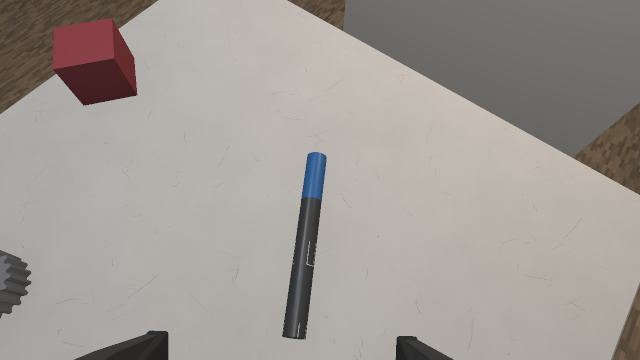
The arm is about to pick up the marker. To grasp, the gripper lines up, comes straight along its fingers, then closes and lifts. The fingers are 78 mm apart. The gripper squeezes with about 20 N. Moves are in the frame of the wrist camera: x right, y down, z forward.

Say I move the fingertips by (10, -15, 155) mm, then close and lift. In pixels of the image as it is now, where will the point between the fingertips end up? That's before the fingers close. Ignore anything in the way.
(316, 238)

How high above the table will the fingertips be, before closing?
11 mm

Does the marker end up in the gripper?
Yes

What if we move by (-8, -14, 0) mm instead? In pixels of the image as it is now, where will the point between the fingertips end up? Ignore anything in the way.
(260, 307)

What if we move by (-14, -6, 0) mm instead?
(240, 333)
